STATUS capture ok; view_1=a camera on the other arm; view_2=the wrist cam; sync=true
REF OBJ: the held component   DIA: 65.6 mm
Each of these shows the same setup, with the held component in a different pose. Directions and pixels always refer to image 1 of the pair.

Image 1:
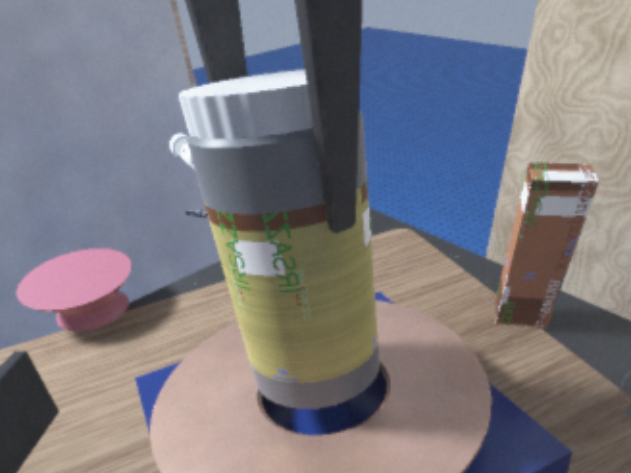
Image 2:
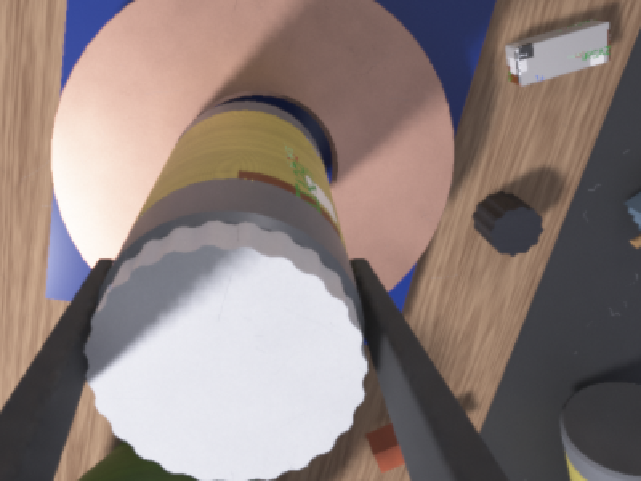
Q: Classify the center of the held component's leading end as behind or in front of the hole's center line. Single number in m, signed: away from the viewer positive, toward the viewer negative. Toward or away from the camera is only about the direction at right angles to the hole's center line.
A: +0.0045
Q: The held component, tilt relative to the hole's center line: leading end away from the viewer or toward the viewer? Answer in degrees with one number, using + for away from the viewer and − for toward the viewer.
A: -3

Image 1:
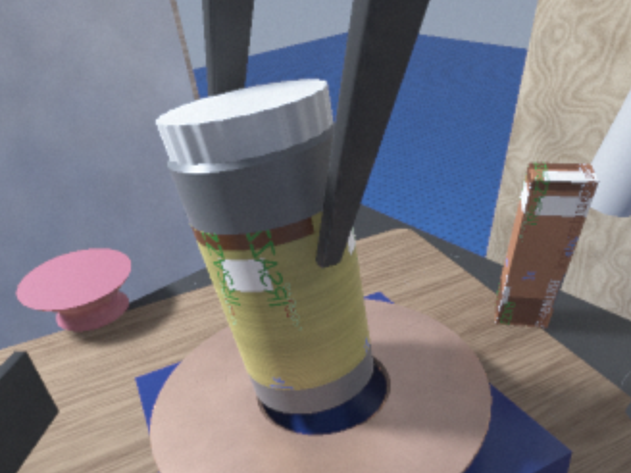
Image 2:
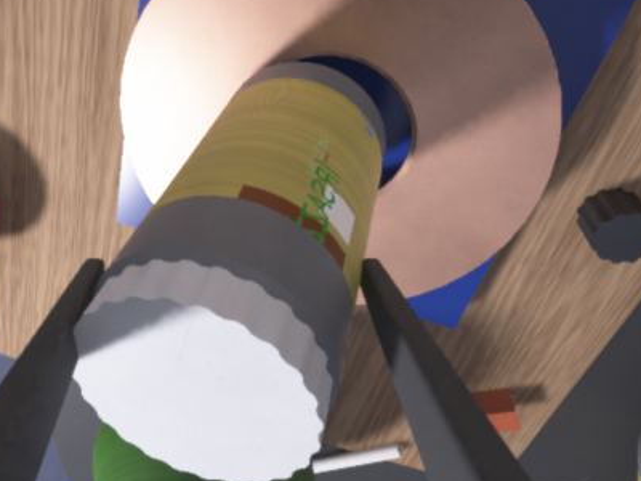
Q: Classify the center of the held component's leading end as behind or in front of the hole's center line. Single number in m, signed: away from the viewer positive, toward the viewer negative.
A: +0.0079
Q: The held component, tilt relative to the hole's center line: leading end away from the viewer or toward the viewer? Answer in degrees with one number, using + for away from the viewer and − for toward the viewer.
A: -2

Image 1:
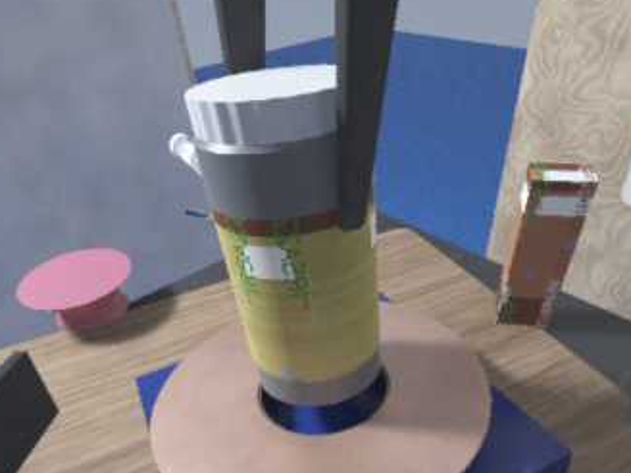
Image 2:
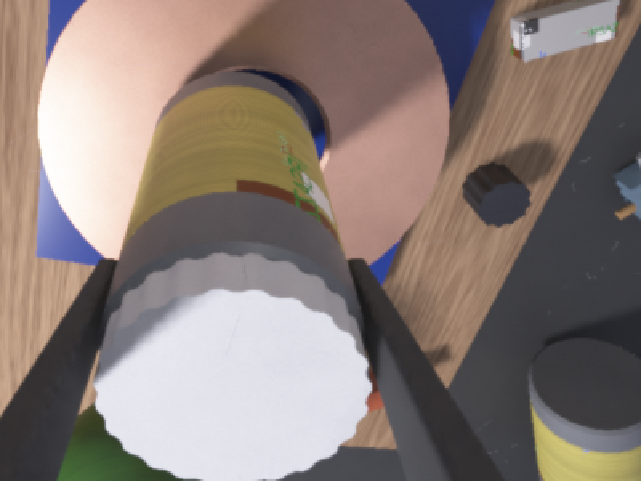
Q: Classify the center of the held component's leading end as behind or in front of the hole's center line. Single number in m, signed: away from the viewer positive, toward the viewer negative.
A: +0.0079
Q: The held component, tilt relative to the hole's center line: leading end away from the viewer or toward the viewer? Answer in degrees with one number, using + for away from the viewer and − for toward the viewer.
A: 0

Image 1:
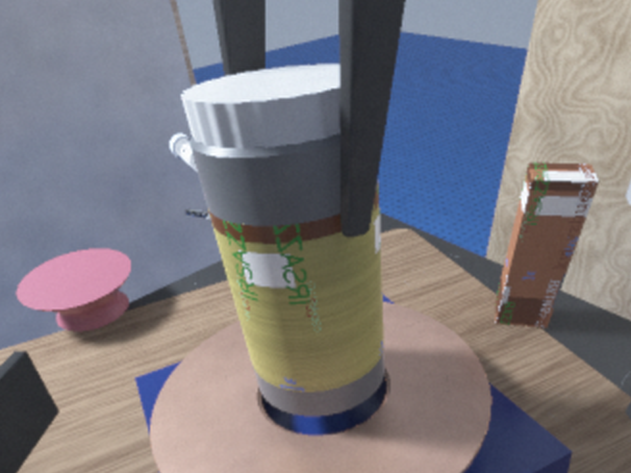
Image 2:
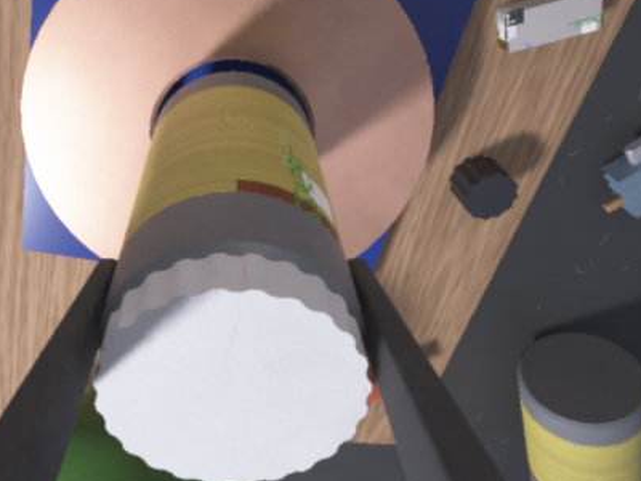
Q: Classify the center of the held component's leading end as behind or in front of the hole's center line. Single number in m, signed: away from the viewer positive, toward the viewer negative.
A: 0.0000
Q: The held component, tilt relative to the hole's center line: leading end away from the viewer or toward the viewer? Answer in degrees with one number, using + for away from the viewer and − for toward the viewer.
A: 0

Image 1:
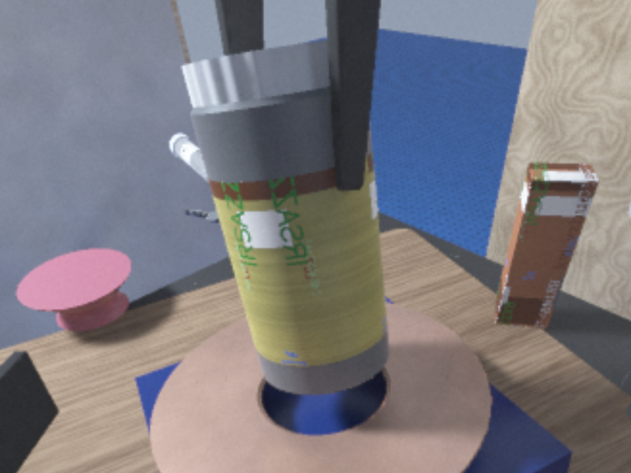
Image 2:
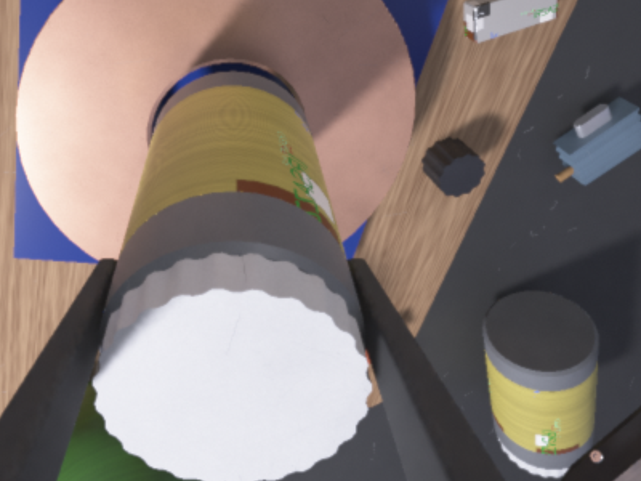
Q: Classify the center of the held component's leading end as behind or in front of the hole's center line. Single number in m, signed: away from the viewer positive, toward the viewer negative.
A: +0.0020
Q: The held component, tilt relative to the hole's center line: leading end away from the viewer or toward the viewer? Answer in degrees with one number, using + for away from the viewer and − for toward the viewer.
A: -7

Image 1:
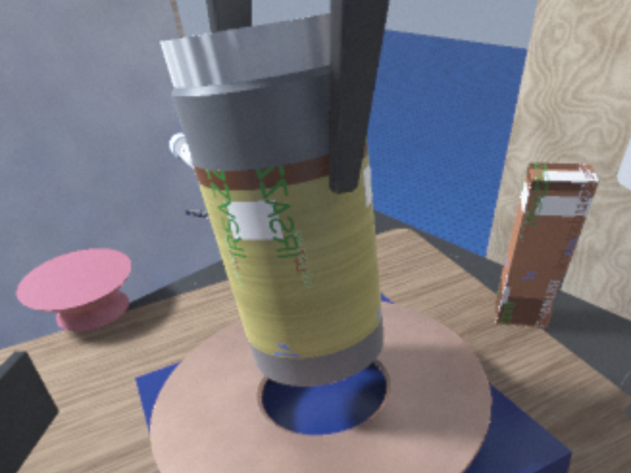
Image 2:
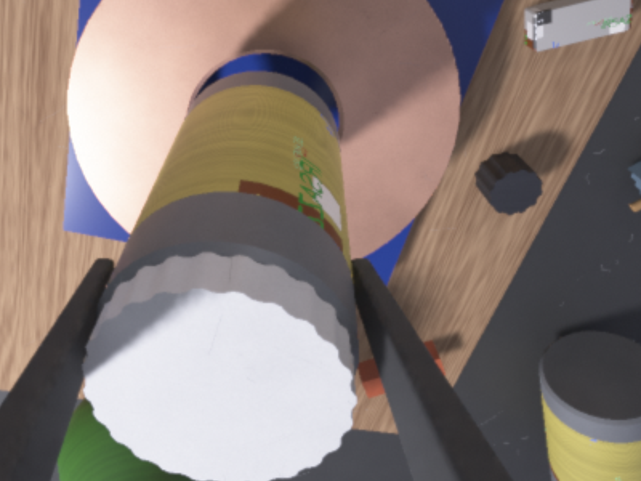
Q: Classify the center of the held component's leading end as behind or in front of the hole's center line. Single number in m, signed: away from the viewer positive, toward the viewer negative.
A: +0.0030
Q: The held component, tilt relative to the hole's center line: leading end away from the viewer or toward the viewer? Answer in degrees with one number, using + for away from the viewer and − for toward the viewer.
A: -3
